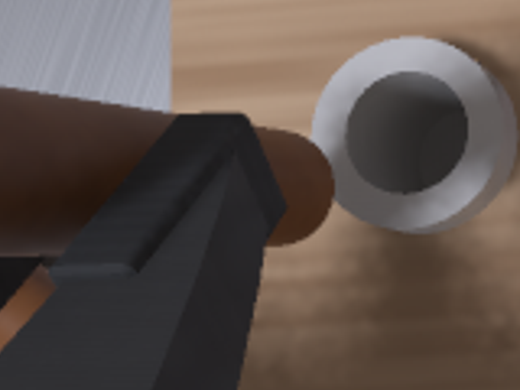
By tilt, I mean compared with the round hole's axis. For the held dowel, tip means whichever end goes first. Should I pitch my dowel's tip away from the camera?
No.

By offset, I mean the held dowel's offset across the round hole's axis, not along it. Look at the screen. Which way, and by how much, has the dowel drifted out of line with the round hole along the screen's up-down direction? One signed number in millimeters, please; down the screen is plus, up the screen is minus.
+10.5 mm

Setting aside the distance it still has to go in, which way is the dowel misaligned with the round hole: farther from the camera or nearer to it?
Farther

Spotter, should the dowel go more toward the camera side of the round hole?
Yes

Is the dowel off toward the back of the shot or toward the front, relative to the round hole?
Toward the back

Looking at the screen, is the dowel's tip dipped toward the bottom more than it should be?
No

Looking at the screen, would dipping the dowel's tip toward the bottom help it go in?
Yes

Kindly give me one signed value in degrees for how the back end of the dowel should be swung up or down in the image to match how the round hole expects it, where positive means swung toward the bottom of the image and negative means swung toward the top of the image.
-5°
